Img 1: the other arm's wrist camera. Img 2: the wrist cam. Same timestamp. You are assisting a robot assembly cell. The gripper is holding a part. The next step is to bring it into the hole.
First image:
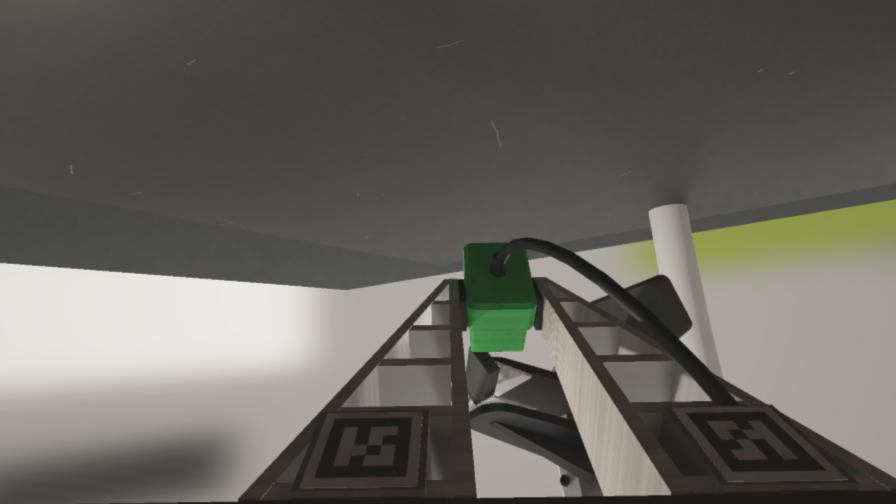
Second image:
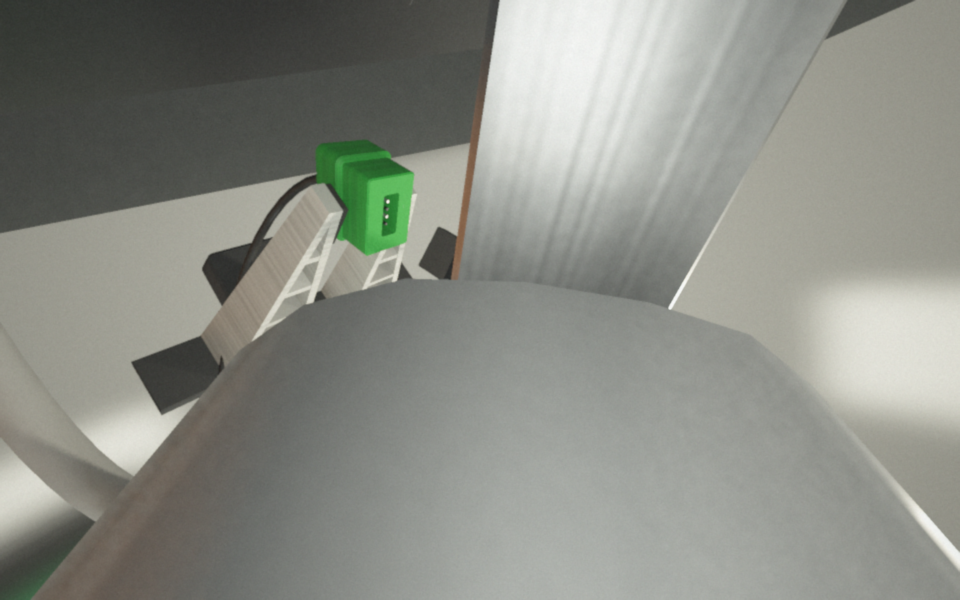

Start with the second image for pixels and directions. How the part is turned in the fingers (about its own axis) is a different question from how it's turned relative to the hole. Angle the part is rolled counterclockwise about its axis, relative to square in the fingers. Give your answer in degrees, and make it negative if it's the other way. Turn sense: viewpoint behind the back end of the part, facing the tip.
-30

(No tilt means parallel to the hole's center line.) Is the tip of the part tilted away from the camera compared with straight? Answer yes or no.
no

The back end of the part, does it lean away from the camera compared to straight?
Yes

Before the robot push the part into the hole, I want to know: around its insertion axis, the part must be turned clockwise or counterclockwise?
Counterclockwise

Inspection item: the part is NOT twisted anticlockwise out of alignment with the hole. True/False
True

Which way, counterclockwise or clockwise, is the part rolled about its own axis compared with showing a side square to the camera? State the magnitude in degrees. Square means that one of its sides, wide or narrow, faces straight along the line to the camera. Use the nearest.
8° counterclockwise

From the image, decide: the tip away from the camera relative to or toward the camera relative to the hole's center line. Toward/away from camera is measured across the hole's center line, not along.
Away

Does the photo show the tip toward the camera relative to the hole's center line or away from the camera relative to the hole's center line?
Away
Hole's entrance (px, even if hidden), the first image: [494, 321]
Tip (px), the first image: [484, 357]
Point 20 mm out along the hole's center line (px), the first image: [491, 355]
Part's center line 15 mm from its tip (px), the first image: [480, 380]
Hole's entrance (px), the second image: [390, 215]
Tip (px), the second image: [431, 247]
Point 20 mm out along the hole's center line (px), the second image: [436, 246]
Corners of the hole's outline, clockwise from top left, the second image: [384, 195], [399, 192], [395, 232], [381, 237]
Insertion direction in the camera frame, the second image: [-0.74, -0.53, 0.40]
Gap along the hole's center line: 16 mm
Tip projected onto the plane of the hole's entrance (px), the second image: [396, 222]
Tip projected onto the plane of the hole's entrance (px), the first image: [486, 329]

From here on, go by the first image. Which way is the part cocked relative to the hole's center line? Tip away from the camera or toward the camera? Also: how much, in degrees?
1° away
